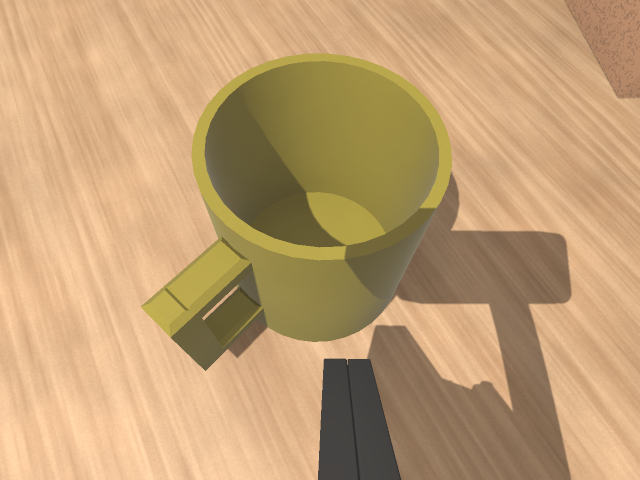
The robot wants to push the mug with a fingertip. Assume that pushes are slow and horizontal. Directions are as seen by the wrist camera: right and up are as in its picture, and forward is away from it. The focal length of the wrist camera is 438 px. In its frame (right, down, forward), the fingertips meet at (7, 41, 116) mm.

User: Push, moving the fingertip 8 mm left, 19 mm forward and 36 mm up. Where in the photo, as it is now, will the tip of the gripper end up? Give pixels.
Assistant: (315, 253)

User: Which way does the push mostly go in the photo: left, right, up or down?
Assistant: up

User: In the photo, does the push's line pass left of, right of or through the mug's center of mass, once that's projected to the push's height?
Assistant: Through it

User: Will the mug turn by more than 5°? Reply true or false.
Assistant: false
